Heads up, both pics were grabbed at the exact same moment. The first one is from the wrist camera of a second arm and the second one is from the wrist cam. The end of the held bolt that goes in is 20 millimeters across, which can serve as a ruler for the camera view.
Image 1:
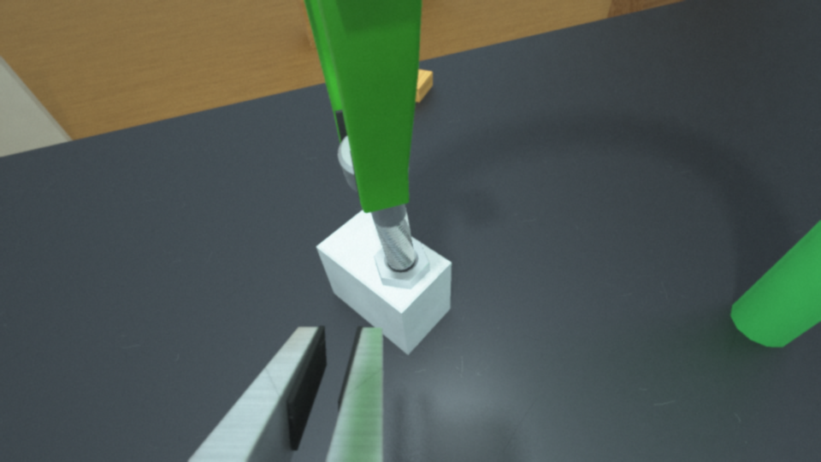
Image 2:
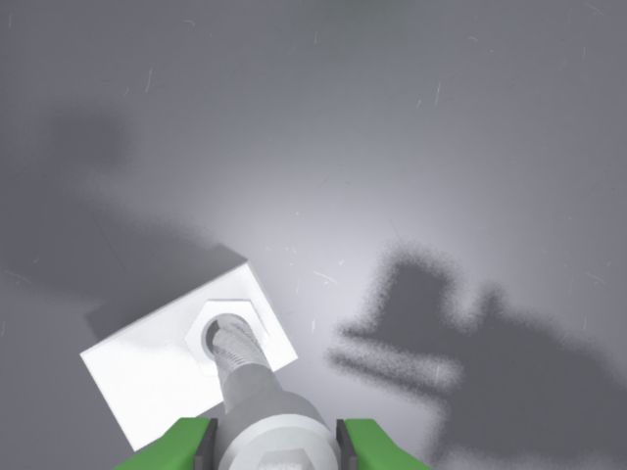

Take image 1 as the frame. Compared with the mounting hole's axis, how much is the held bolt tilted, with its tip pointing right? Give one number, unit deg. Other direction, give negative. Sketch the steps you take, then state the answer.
Tip at [400, 257]
50 mm back along its center line: [390, 218]
If it were straight, that would be at [394, 206]
The difference has a component of 5.3 px left
At about 1.71 px/mm, that's 5.3 / 1.71 = 3.1 mm
Its back end leans asin(3.1 / 50) = 4° that way, so its tip points right
=> 4
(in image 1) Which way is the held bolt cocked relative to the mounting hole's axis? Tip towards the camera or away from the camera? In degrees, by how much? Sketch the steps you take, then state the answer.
If it were straight, the held bolt would be seen about 37° from end-on
It's seen about 28° from end-on
Its back end leans 37 - 28 = 9° towards the camera, so its tip points away from the camera
=> away, 9 degrees
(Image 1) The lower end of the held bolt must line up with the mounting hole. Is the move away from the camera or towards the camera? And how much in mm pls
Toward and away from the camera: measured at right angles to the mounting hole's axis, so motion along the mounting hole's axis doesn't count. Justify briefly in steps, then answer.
Tip at [400, 257], mounting hole at [401, 258]
Gap along the axis ≈ 6.3 mm
Pushed straight in, it lands at [401, 262]
Its miss has a component of 4.2 px towards the camera
Scale that way ≈ 1.15 px/mm
Offset = 4.2 / 1.15 = 3.7 mm
=> away, 3.7 mm
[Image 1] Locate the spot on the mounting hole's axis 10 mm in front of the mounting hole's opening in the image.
[400, 250]
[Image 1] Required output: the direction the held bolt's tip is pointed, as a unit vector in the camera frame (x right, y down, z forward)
[0.10, 0.50, 0.86]
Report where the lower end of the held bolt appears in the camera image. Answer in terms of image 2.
[234, 343]
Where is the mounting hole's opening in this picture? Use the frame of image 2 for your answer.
[227, 338]
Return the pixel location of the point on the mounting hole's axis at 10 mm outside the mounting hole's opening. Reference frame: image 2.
[225, 343]
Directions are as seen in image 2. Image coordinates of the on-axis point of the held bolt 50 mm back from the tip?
[248, 384]
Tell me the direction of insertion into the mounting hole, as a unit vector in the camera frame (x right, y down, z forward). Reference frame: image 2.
[-0.11, 0.02, 0.99]
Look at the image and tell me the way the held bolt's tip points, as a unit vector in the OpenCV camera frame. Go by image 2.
[-0.26, -0.08, 0.96]
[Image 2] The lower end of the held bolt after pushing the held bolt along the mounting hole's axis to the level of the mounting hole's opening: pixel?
[234, 340]
